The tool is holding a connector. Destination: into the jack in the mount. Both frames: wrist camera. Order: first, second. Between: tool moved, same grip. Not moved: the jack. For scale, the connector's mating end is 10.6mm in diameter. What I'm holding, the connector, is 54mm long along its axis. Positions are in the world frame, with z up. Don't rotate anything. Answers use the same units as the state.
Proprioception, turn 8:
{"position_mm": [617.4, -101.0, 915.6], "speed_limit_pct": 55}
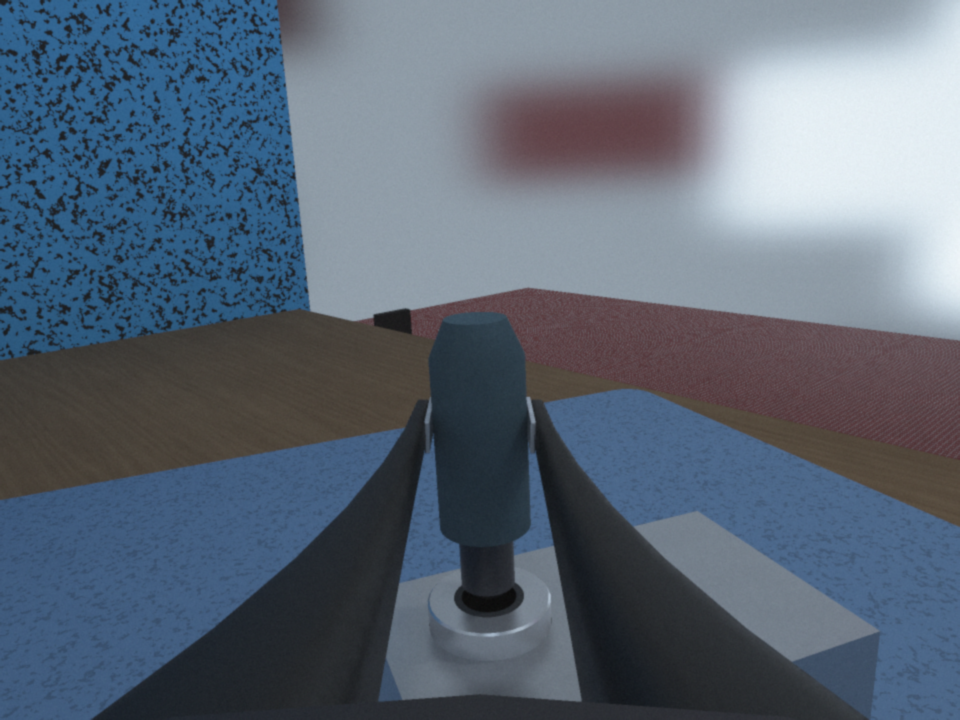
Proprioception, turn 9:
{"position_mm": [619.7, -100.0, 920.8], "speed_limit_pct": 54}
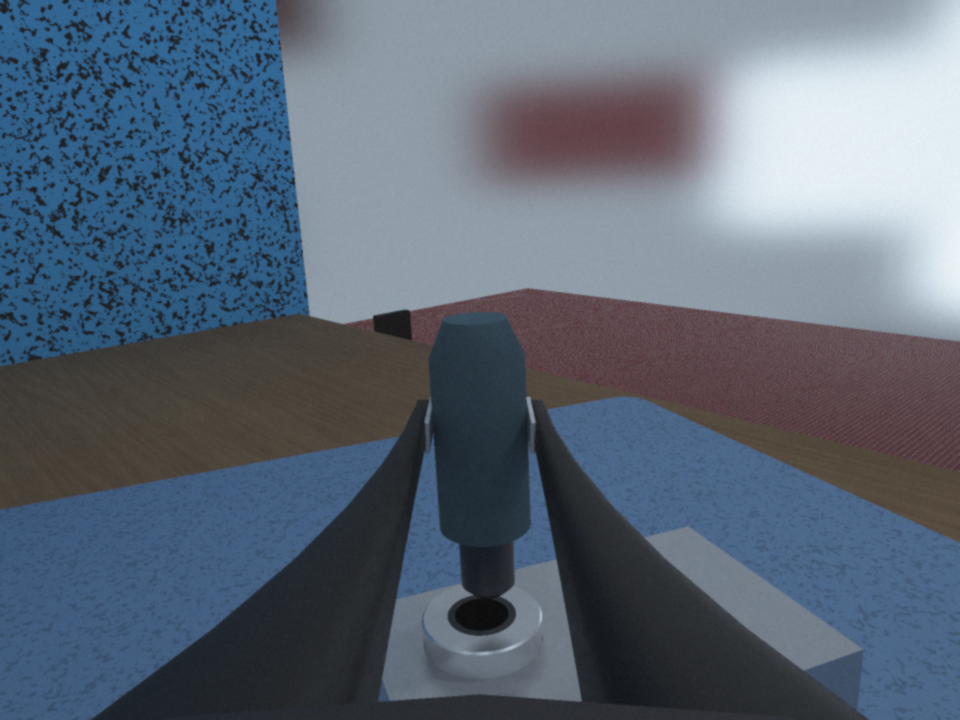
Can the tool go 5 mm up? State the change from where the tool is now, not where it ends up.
[0.0, 0.0, 5.0]
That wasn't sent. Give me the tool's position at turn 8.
[617.4, -101.0, 915.6]
